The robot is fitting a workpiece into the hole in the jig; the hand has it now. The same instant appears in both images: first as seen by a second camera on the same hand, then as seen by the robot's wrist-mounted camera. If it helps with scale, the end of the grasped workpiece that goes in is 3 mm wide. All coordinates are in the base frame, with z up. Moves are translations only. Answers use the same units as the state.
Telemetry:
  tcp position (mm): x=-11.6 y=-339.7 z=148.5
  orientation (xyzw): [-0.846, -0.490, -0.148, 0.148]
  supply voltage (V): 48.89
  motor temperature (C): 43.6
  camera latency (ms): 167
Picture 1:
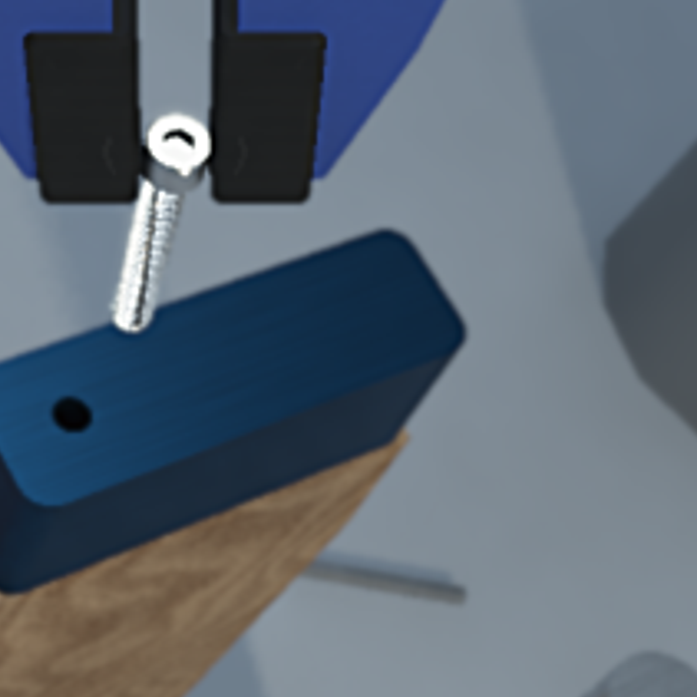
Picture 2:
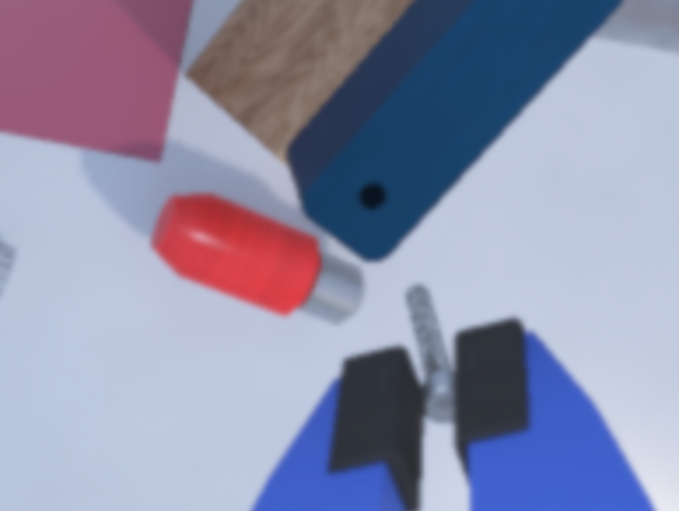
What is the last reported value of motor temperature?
43.6 C
